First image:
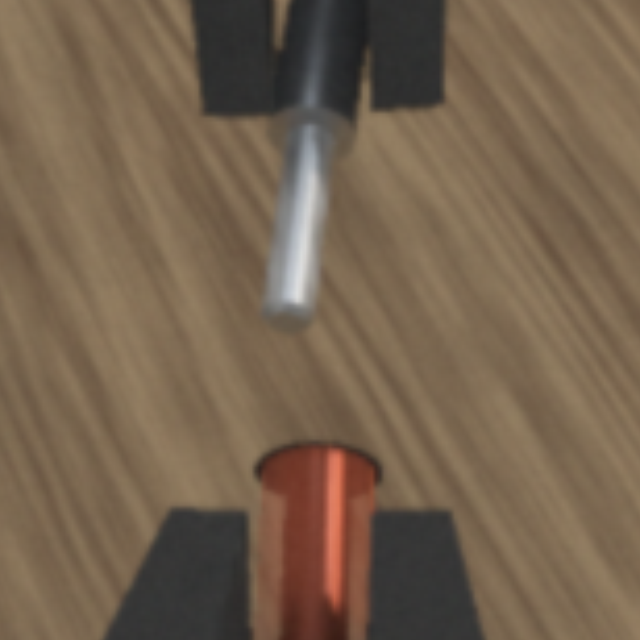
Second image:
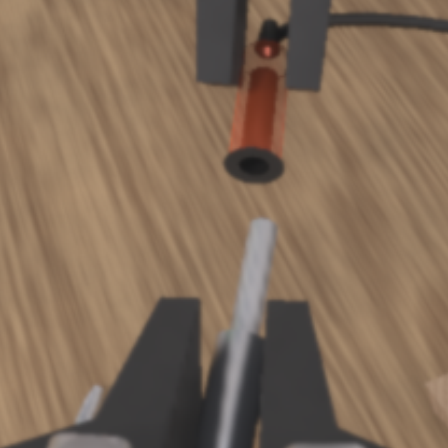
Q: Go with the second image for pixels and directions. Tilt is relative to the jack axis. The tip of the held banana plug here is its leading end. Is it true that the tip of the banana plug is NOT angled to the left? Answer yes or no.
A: yes
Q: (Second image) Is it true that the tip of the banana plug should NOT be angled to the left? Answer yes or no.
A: no
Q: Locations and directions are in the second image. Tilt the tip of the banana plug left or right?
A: Left
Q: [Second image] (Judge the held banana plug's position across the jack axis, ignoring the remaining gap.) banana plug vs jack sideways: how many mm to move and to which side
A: 2.4 mm, left
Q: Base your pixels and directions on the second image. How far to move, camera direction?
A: 2.3 mm away from the camera.
